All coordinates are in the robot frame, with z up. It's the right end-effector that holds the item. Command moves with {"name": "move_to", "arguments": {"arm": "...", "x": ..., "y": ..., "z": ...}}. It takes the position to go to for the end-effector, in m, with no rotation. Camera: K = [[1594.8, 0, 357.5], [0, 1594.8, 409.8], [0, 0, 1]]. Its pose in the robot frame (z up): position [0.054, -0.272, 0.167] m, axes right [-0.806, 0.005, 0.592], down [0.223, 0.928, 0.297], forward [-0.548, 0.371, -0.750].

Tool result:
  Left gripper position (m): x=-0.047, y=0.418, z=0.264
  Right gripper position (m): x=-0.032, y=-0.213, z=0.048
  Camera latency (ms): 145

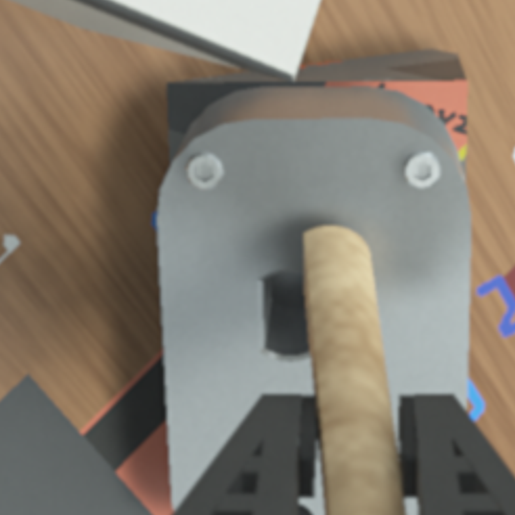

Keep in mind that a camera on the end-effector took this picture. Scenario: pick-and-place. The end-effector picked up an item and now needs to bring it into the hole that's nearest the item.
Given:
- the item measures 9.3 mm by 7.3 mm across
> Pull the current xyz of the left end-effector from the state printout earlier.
x=-0.047, y=0.418, z=0.264

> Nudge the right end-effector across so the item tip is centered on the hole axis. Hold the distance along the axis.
{"name": "move_to", "arguments": {"arm": "right", "x": -0.028, "y": -0.206, "z": 0.045}}

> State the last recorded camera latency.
145 ms
